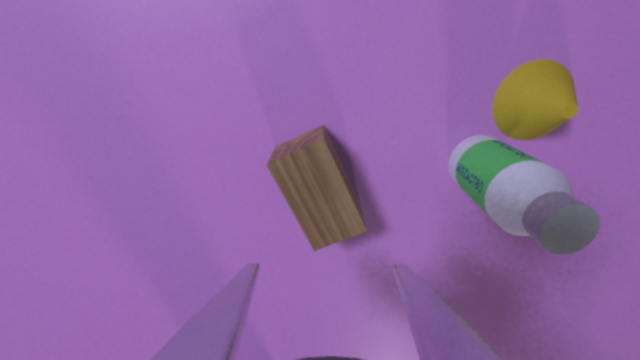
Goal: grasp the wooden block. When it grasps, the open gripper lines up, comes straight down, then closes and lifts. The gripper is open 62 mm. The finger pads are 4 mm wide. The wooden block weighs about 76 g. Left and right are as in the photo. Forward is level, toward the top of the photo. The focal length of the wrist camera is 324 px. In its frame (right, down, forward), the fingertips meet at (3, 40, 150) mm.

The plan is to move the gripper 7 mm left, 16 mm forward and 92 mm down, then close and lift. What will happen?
It's held firmly, and lifts cleanly.

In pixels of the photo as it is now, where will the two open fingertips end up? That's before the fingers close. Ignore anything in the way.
(272, 168) and (359, 168)

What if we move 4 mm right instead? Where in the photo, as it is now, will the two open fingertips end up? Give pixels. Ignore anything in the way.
(269, 266) and (402, 267)
